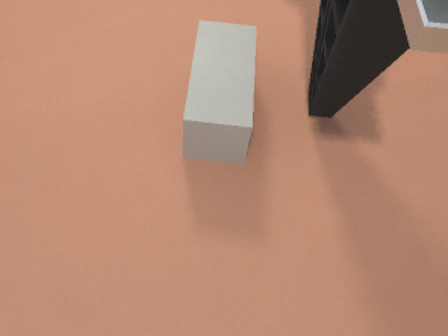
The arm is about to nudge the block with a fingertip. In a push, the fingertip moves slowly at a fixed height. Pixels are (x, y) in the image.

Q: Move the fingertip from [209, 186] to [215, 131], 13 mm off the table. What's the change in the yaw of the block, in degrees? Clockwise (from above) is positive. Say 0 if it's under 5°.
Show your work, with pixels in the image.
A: In the image, it goes mostly up.
The center of mass is at [220, 89].
The push's line passes through the center of mass.
Pushing up, through the center of mass, slides it with almost no turn.
Answer: 0
